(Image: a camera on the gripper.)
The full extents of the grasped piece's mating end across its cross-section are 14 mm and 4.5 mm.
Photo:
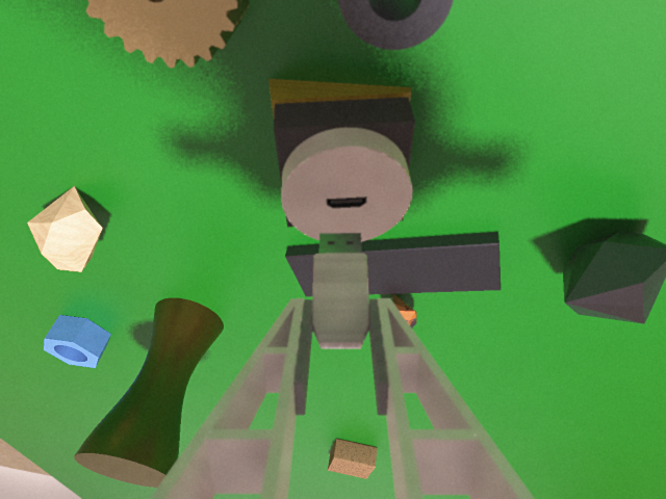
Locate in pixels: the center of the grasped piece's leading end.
[340, 236]

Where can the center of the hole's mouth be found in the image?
[346, 202]

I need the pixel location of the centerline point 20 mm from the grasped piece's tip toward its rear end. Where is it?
[340, 288]

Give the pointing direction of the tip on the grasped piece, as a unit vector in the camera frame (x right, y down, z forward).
[0.00, -0.84, 0.55]

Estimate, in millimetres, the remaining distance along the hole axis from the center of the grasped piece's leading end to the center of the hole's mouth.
14.8 mm

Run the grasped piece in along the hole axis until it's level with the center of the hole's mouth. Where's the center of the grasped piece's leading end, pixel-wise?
[337, 206]

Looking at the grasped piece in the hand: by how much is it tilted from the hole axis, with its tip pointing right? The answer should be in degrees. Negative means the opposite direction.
+4.0

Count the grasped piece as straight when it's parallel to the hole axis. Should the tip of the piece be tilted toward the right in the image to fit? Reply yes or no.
no

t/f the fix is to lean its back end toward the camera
true

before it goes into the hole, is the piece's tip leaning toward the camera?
yes

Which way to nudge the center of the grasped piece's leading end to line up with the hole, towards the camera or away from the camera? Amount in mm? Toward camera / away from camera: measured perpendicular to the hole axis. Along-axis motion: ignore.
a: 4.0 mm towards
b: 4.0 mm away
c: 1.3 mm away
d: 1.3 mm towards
d

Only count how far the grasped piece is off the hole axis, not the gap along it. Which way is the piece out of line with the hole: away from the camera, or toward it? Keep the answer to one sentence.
It is out of line away from the camera.
